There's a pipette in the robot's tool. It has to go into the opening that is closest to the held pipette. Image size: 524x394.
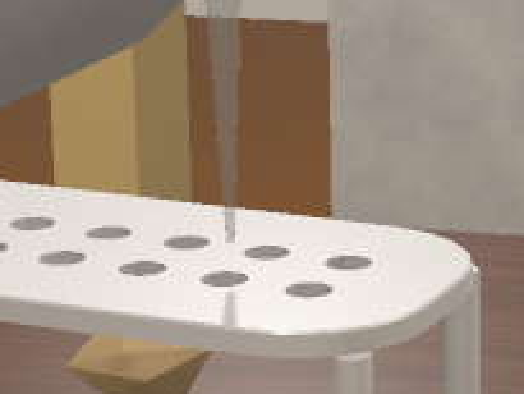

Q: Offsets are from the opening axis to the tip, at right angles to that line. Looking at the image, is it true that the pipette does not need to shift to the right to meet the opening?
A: Yes
